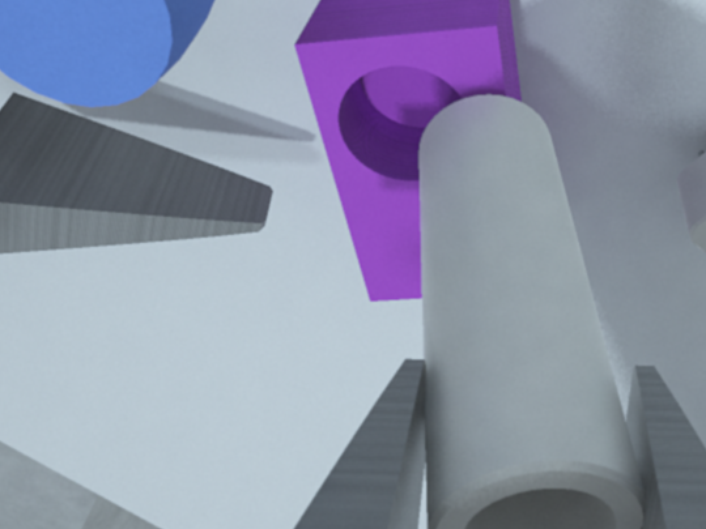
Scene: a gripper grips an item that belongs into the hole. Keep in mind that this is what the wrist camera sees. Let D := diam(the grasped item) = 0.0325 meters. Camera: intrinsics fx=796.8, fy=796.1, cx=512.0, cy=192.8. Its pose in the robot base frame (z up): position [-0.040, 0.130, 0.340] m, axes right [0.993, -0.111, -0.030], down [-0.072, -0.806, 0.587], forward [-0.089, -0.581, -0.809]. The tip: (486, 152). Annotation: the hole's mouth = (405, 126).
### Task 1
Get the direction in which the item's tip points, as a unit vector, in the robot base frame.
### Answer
[-0.13, 0.03, -0.99]

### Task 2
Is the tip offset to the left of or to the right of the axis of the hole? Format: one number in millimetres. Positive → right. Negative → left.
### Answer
20.6

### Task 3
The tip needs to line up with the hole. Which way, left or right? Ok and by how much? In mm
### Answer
left, 20.6 mm

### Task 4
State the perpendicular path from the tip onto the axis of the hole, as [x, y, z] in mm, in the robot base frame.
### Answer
[-19.5, 6.5, 0.0]

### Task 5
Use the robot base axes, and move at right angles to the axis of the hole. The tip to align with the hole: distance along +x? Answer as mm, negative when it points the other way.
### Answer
-19.5

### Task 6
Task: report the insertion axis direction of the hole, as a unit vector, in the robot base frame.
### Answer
[0.00, 0.00, -1.00]

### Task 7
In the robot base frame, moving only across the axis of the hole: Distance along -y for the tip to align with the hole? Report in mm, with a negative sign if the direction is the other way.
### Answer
-6.5

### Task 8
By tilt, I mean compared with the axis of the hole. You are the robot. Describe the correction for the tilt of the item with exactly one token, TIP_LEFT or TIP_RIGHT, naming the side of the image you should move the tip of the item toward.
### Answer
TIP_RIGHT

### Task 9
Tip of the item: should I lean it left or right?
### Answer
Right.

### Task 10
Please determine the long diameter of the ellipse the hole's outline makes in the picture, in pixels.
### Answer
135 px

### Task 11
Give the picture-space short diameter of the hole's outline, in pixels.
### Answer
113 px

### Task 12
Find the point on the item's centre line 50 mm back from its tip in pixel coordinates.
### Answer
(506, 296)

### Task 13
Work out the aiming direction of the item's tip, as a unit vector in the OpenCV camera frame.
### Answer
[-0.10, -0.60, 0.79]

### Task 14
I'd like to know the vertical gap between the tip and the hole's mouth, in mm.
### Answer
4.8 mm

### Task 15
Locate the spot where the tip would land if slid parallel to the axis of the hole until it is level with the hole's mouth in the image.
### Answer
(487, 142)

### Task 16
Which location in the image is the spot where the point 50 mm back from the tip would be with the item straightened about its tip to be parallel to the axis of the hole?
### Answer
(471, 294)
